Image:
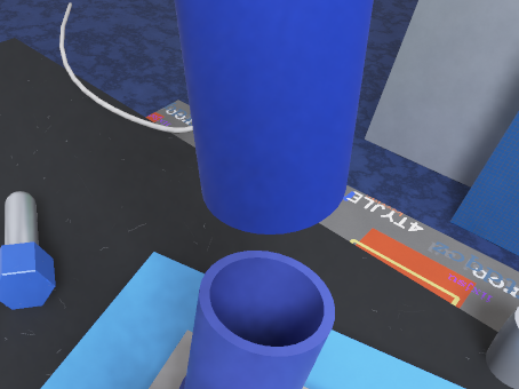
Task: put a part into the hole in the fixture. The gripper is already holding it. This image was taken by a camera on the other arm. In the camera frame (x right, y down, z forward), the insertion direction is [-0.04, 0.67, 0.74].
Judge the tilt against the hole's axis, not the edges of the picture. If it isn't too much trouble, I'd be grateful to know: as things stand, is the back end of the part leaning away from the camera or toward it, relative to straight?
Toward
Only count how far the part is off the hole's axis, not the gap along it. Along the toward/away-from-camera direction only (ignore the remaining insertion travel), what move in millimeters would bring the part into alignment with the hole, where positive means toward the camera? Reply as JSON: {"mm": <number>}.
{"mm": -4.8}
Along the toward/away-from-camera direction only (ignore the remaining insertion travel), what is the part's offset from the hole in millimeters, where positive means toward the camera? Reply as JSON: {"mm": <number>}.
{"mm": 4.8}
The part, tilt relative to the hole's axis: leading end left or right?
Right
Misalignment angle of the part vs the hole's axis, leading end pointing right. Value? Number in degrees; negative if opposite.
+10
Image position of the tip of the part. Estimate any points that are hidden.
(271, 182)
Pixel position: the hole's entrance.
(266, 298)
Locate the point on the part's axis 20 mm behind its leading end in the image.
(271, 93)
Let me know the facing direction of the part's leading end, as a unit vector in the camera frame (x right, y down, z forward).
[0.17, 0.63, 0.76]
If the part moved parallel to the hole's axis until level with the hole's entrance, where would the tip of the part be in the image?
(240, 306)
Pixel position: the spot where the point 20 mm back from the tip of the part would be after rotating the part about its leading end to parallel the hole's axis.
(295, 89)
